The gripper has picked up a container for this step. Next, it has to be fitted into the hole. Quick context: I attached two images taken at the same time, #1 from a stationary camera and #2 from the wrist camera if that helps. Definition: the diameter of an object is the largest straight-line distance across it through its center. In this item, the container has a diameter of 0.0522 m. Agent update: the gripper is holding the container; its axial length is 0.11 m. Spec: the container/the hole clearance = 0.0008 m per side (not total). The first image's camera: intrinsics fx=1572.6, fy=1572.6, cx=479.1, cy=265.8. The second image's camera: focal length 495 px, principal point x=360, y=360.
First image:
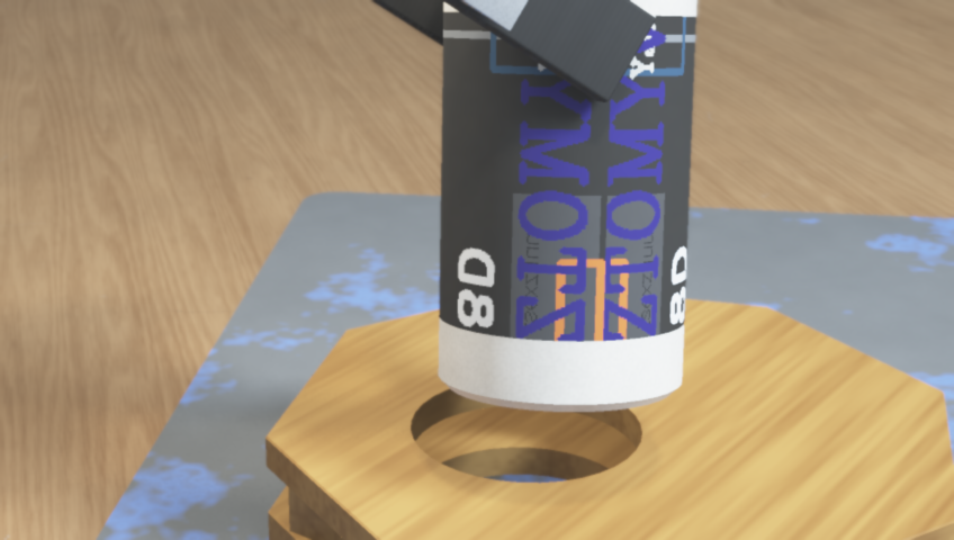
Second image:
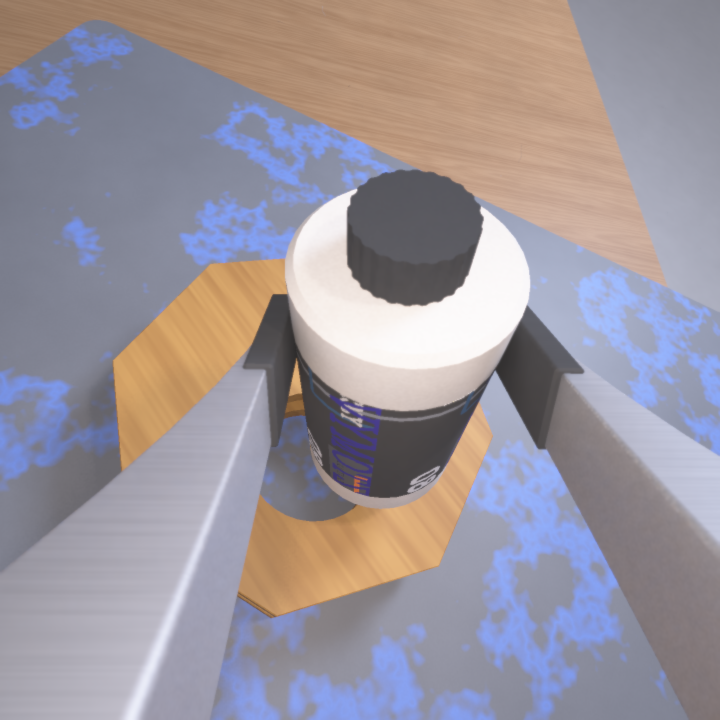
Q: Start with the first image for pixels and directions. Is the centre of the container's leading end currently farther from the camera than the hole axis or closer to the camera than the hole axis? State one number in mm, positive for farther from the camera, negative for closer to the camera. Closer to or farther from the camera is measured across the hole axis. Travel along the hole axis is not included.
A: -20.4
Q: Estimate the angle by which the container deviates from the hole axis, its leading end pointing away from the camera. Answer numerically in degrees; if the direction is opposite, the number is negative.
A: -12.1
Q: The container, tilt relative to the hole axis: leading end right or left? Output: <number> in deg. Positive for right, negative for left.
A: 0.5
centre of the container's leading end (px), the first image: x=559, y=384
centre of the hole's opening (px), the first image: x=526, y=426
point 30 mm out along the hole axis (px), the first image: x=529, y=307
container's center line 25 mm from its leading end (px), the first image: x=562, y=269
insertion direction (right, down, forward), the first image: [-0.02, 0.93, 0.36]
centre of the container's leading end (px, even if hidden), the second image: x=379, y=440
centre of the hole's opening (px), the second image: x=314, y=452
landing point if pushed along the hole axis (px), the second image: x=366, y=457
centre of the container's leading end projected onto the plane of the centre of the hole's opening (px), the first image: x=556, y=469
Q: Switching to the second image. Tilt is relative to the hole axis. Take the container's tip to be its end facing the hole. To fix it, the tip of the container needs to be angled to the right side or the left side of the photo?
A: It needs to be angled to the left side.
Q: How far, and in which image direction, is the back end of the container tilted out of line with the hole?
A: 11.6° to the left
